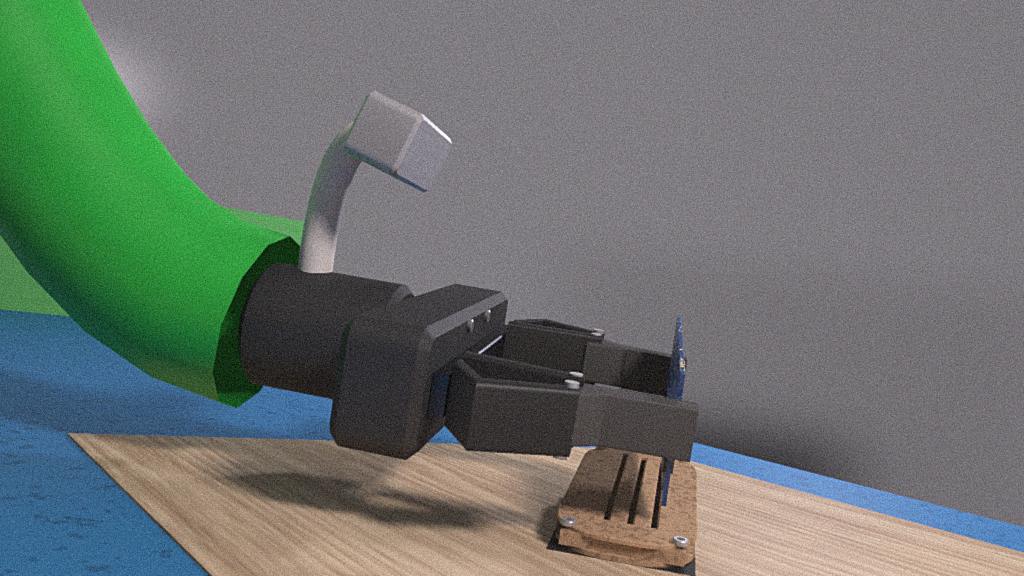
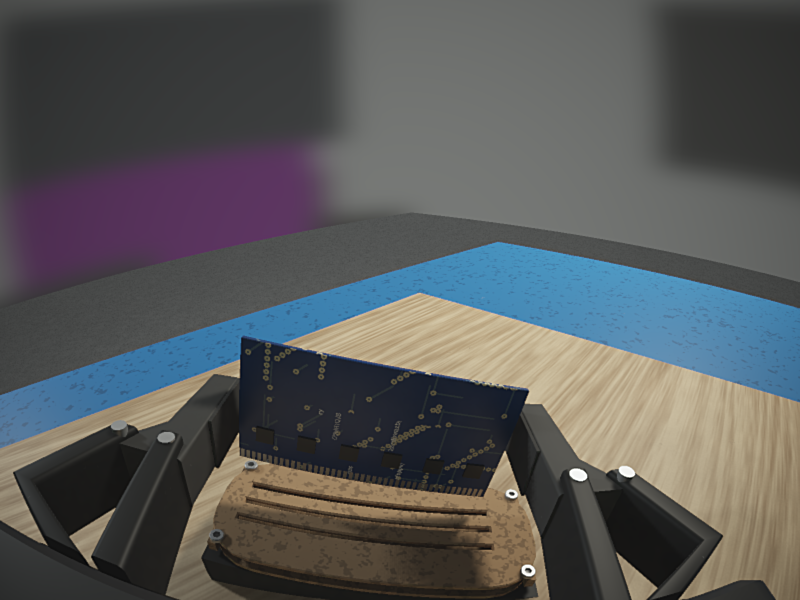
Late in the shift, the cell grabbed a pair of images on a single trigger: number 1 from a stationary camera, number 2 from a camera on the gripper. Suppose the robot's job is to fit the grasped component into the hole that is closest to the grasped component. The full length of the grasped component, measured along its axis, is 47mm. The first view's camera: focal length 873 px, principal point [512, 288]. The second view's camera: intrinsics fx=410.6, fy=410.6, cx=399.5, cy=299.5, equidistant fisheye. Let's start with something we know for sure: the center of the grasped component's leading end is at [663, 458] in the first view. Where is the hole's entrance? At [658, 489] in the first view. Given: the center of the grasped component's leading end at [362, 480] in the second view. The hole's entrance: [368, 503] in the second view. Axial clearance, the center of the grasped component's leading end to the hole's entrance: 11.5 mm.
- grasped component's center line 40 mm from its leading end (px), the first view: [678, 359]
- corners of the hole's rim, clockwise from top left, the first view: [660, 460], [665, 461], [656, 526], [650, 525]
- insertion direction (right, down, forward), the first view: [-0.11, 0.99, 0.09]
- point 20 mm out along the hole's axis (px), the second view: [371, 465]
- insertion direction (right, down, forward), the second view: [-0.10, 0.93, 0.34]
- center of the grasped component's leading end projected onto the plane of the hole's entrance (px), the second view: [361, 502]
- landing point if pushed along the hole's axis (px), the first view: [660, 487]
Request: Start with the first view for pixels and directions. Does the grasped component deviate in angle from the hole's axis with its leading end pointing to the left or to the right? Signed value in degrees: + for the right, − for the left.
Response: -1
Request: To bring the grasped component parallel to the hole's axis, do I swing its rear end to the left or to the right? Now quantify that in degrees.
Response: left, 1°
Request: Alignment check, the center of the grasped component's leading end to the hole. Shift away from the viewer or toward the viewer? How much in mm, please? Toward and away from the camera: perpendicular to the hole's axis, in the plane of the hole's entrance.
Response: toward, 2.5 mm
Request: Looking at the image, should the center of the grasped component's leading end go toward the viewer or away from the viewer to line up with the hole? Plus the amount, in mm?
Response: toward, 2.5 mm
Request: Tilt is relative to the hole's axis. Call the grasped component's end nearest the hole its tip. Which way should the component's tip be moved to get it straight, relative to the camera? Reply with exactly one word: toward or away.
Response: toward
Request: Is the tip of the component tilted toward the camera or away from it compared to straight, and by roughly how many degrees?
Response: Away from the camera, 6°
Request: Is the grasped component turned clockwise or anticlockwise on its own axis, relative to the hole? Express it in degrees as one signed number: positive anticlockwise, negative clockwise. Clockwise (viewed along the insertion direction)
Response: 3
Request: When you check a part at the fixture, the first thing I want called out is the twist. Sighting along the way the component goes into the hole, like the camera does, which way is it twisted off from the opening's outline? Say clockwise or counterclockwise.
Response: counterclockwise
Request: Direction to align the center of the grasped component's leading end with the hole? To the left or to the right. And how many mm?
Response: left, 0.4 mm
